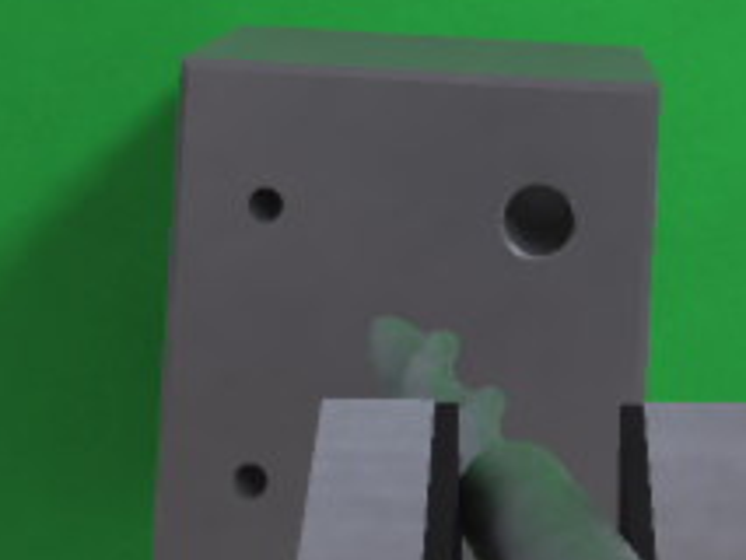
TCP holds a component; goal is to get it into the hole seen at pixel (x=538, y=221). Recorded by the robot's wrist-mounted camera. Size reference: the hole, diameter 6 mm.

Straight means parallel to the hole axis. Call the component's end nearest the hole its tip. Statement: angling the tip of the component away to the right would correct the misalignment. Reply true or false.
true
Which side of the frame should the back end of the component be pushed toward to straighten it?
Left
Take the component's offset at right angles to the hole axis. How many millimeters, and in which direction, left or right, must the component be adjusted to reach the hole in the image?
8 mm, right
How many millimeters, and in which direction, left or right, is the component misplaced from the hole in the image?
8 mm, left
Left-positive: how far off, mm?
8 mm
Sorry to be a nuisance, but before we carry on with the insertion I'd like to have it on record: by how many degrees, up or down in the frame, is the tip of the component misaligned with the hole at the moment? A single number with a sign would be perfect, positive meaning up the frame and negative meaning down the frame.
-2°
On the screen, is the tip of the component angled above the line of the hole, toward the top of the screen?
No
